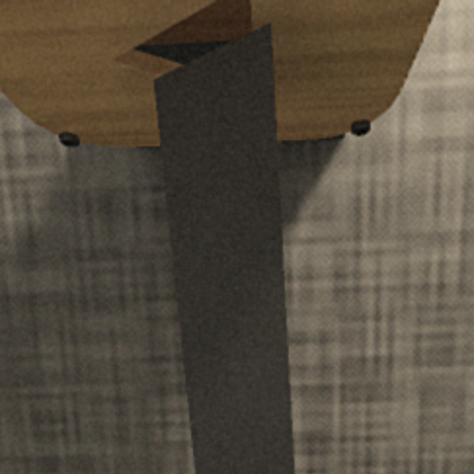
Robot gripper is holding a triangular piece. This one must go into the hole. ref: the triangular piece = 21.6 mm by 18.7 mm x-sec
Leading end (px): x=230, y=72
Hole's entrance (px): x=206, y=55
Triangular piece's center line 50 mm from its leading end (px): x=252, y=387
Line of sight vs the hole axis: 58.6°
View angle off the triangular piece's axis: 63.1°
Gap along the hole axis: 3 mm
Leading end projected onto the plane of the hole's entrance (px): x=229, y=53
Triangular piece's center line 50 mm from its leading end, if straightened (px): x=236, y=389
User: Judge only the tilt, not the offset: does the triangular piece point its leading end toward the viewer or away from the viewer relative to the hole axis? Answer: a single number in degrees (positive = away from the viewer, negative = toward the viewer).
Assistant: -3.1
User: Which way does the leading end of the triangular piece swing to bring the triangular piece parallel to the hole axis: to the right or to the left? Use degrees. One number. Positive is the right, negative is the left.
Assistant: 3.5
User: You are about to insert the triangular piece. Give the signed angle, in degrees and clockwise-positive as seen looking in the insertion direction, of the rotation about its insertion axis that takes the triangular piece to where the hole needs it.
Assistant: -2.3°
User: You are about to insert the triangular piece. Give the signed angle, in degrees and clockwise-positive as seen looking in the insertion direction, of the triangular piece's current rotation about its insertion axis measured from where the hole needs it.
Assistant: +2.3°
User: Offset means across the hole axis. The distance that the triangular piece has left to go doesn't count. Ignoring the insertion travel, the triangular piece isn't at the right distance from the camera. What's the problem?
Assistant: It's too close to the camera.
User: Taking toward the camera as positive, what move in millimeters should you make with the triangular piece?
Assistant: -1 mm
